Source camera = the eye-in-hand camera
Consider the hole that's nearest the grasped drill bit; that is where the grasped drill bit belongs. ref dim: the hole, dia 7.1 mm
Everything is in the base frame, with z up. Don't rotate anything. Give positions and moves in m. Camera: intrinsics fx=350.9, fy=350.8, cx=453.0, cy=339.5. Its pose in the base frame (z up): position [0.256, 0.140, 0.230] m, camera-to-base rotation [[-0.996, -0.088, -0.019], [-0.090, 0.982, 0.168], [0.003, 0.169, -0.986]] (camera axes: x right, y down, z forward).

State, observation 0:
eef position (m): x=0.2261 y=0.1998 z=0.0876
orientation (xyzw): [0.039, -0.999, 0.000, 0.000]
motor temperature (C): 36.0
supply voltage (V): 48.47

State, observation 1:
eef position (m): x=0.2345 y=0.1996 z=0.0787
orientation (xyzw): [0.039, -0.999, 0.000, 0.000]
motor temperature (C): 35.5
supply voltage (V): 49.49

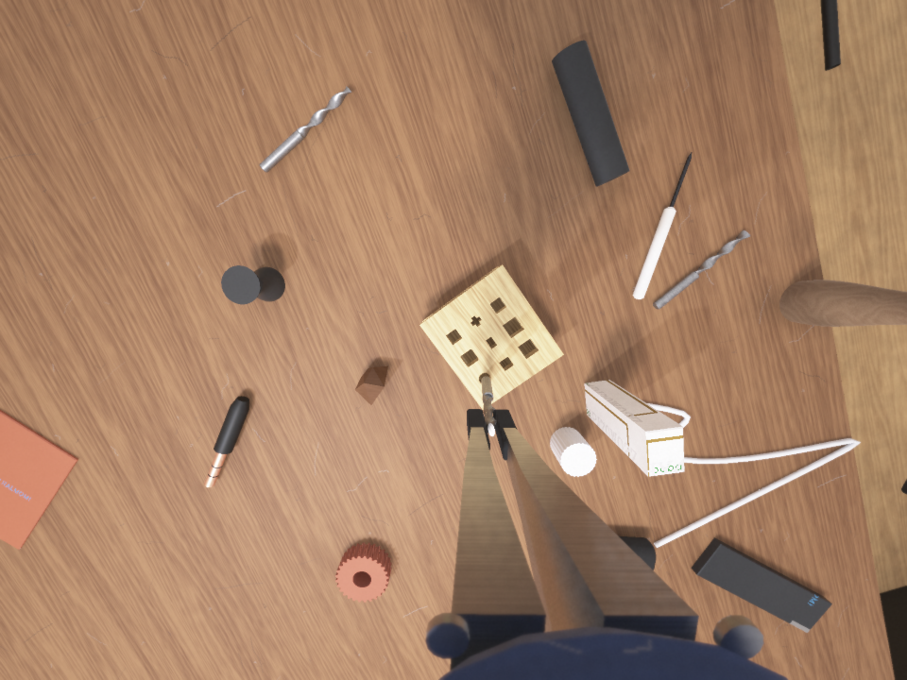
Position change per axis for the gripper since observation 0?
x=0.0084 y=-0.0002 z=-0.0089
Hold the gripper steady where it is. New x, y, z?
x=0.2345 y=0.1996 z=0.0787
